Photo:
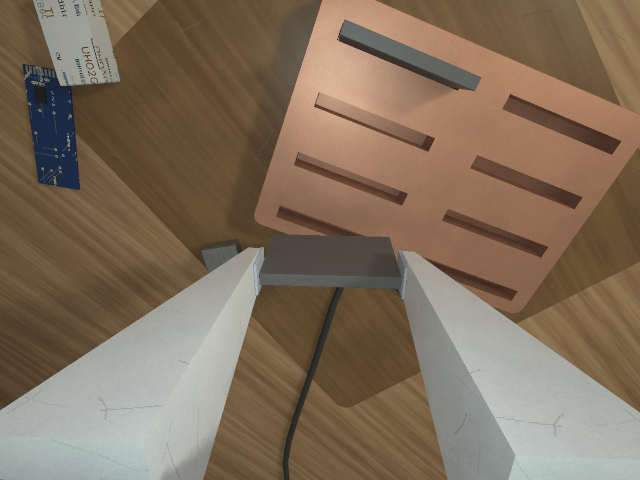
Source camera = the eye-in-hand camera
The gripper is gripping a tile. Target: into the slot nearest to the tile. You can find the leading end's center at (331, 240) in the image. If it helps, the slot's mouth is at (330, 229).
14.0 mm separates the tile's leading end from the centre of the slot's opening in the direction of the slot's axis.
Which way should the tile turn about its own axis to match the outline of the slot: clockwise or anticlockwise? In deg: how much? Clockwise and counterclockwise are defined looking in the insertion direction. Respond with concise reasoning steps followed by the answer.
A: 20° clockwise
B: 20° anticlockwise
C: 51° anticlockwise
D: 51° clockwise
Across its leading end, its midline runs from (274, 238) to (388, 241)
Matched to the slot, that would run from (276, 220) to (383, 259)
So it's rolled about 20° anticlockwise
So: A

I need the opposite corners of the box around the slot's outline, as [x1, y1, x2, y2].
[275, 205, 384, 253]

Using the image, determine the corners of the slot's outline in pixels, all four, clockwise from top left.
(279, 205), (384, 242), (378, 253), (275, 216)

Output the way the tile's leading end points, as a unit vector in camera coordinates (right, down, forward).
[0.04, -0.41, 0.91]

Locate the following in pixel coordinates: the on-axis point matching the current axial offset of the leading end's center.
(329, 240)

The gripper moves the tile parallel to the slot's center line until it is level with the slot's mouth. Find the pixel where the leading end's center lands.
(331, 230)

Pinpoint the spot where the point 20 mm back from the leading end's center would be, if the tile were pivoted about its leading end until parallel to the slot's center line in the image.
(330, 257)
